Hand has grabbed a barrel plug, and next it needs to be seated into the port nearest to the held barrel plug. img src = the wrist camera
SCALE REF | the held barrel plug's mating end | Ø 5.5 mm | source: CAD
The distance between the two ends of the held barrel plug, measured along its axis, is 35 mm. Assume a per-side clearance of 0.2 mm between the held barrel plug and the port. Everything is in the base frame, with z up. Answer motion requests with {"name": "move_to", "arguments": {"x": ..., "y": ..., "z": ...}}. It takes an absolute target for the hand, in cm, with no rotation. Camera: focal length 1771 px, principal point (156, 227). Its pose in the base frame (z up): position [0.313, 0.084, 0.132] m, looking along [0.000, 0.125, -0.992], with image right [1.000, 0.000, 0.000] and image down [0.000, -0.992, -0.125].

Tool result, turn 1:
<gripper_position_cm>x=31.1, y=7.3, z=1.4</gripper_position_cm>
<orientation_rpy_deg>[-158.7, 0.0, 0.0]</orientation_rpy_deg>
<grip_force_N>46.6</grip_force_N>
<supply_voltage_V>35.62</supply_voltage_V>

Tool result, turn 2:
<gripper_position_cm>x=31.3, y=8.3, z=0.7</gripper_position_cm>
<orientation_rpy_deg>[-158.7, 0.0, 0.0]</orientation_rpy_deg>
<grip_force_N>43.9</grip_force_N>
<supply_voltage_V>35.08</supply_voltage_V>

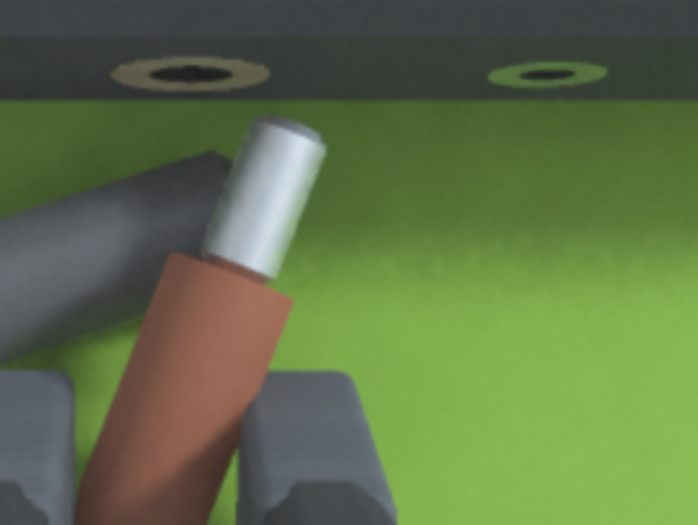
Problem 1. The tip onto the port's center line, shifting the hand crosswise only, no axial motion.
{"name": "move_to", "arguments": {"x": 30.6, "y": 8.3, "z": 0.5}}
